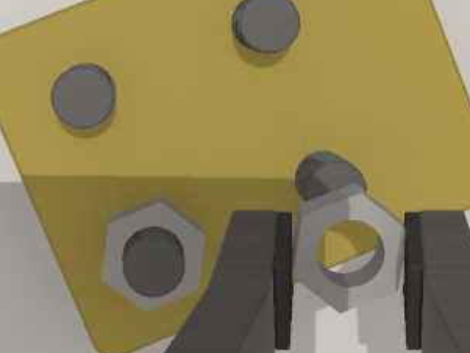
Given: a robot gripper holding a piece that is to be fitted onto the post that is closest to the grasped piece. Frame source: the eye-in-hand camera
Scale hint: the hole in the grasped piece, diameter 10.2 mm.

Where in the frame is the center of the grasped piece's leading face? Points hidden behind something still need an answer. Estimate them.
(344, 240)
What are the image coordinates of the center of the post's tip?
(337, 191)
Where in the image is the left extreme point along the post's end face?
(307, 191)
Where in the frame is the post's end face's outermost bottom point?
(337, 220)
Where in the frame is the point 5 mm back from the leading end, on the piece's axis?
(348, 248)
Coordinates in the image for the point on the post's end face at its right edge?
(366, 190)
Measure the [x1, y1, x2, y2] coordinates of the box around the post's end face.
[307, 161, 366, 220]
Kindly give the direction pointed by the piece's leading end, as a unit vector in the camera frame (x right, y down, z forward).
[-0.11, -0.14, 0.98]
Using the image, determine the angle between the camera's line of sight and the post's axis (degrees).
11°
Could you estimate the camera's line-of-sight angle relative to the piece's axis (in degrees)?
14°
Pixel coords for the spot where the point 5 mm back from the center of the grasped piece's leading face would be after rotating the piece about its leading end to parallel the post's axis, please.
(349, 245)
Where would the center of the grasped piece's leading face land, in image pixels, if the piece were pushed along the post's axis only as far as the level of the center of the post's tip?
(336, 232)
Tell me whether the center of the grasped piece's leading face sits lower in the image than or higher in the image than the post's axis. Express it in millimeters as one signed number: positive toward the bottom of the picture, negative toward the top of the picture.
6.7
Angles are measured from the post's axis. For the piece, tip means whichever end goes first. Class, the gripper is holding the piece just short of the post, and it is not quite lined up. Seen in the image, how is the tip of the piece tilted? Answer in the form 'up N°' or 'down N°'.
up 4°
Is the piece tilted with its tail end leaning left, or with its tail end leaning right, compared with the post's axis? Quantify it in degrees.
Left, 2°
